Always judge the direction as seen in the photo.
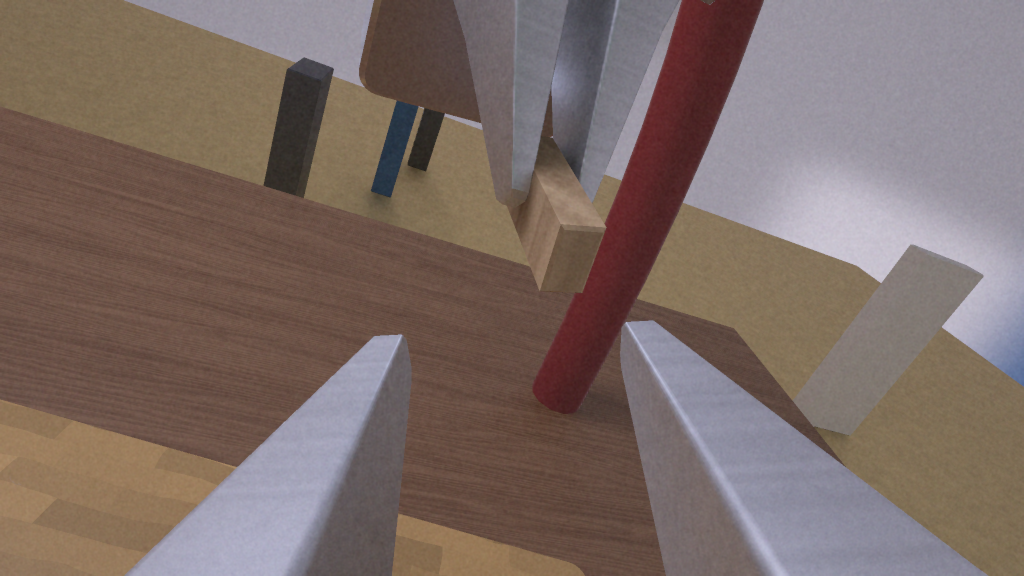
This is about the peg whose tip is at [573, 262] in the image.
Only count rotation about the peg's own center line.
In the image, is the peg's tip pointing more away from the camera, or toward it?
toward
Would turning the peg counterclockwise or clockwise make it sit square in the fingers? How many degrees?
clockwise, 11°
